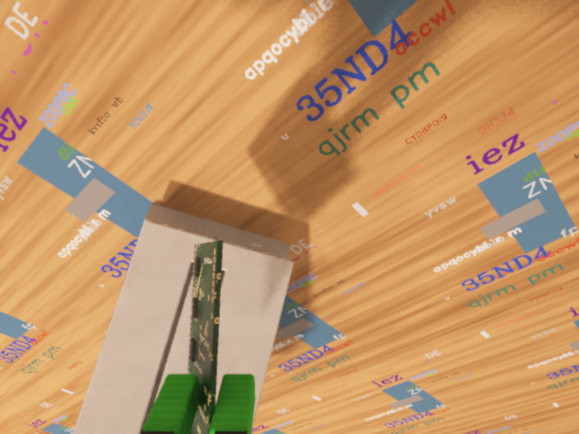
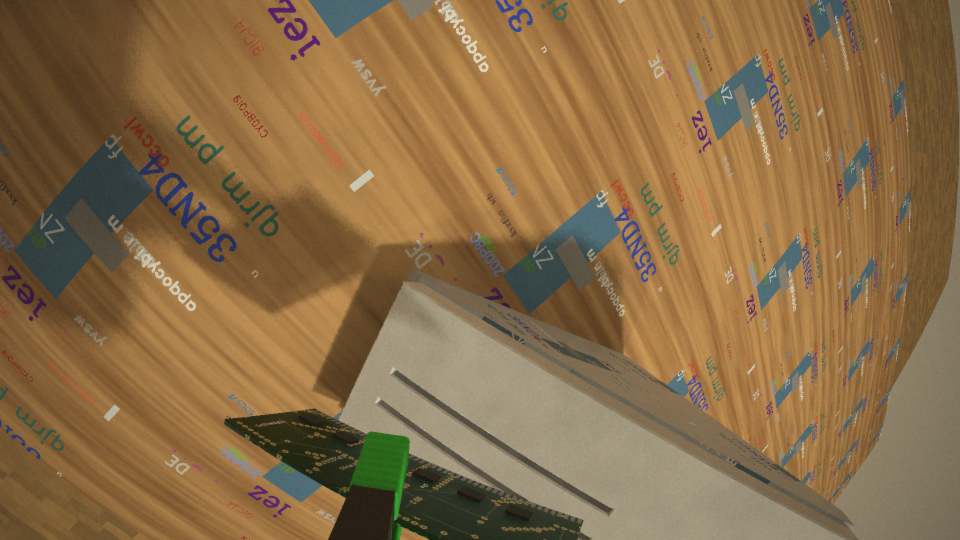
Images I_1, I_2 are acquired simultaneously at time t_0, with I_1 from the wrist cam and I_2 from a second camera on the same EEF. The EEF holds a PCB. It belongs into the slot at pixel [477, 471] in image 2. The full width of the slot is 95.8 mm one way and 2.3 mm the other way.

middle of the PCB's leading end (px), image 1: [189, 374]
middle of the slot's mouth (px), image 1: [161, 369]
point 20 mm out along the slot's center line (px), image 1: [160, 383]
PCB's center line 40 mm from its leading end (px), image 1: [209, 416]
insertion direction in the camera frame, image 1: [-0.29, 0.12, 0.95]
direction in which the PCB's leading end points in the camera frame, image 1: [-0.38, 0.10, 0.92]
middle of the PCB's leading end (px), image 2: [434, 466]
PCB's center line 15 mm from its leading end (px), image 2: [413, 477]
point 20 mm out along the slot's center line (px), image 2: [456, 490]
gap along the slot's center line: 0.0306 m
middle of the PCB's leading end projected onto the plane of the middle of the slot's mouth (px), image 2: [471, 441]
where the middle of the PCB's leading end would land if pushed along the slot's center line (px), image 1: [187, 355]

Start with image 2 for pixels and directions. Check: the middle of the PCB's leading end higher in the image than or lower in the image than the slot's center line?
higher

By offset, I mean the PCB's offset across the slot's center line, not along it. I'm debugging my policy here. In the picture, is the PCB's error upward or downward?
Upward

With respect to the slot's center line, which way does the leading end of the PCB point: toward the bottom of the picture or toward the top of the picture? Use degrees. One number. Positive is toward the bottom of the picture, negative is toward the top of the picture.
5.4

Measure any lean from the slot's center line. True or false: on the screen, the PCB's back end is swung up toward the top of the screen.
True

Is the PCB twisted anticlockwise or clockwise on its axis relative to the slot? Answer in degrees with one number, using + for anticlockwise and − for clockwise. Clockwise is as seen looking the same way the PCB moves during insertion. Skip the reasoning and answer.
13.6

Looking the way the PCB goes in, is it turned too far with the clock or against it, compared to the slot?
Against it

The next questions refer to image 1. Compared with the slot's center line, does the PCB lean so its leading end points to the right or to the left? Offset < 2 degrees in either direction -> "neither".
left
